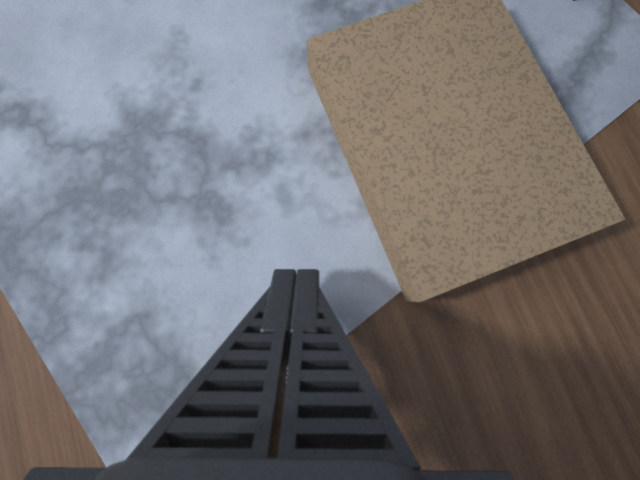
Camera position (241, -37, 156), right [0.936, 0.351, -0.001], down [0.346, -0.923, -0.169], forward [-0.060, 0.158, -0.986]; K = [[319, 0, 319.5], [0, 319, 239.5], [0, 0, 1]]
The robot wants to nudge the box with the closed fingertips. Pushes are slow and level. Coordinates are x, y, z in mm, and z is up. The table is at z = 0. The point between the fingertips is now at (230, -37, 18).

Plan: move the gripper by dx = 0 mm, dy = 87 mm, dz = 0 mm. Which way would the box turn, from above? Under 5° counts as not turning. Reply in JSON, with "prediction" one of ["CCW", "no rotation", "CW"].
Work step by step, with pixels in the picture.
The push goes from (297, 284) to (364, 110).
In the picture, it goes mostly up.
The center of mass is at (448, 136). Projected to the push's height, it's at (453, 129).
The push's line passes left of the center of mass.
Pushing up, left of the center of mass, turns it clockwise.
Answer: {"prediction": "CW"}
